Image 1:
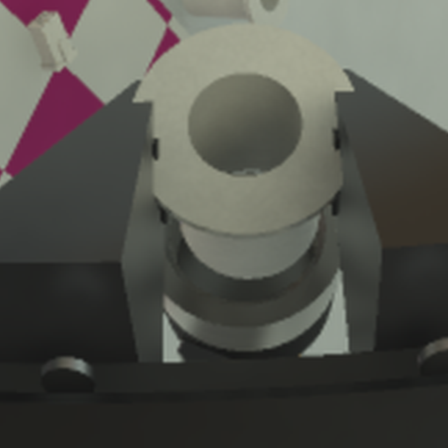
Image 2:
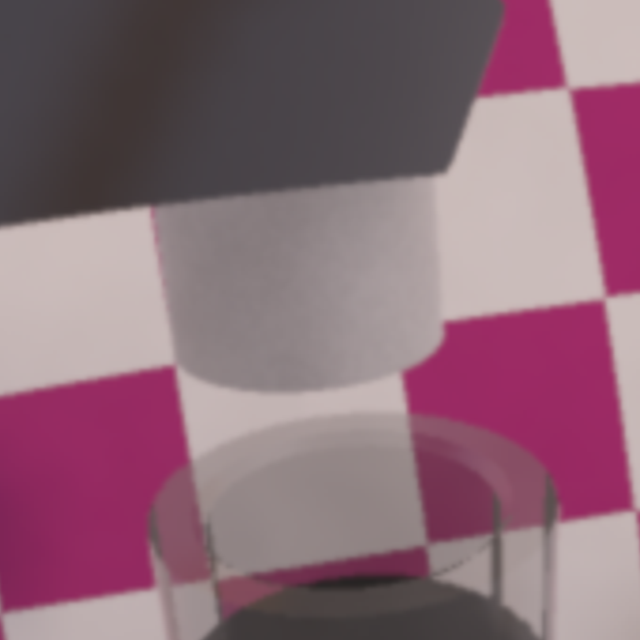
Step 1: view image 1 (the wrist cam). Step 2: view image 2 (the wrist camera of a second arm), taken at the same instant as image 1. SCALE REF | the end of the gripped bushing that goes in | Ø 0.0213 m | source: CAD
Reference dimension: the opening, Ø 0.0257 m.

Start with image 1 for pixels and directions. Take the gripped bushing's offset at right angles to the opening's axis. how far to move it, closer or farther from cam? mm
farther, 3 mm
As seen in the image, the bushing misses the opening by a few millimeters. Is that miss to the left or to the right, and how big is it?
To the right, 1 mm
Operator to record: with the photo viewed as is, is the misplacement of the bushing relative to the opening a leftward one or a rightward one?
Rightward
